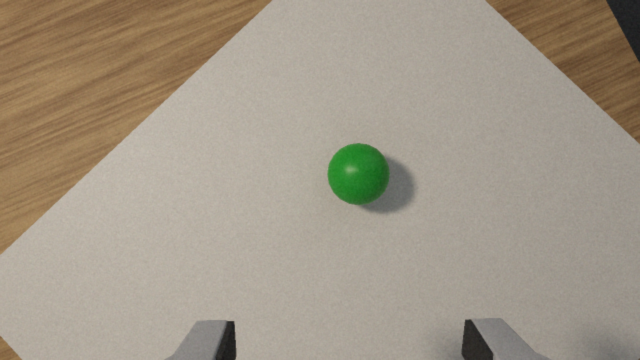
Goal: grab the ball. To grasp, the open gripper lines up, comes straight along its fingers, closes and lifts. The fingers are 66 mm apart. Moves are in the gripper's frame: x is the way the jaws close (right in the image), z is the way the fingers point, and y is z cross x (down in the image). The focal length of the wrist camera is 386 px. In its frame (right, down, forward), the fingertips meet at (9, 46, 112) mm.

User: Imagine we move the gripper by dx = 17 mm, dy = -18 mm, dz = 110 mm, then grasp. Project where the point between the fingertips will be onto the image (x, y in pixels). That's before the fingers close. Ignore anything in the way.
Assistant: (364, 180)

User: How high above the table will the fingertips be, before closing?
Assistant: 37 mm

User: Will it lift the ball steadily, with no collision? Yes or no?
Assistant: No
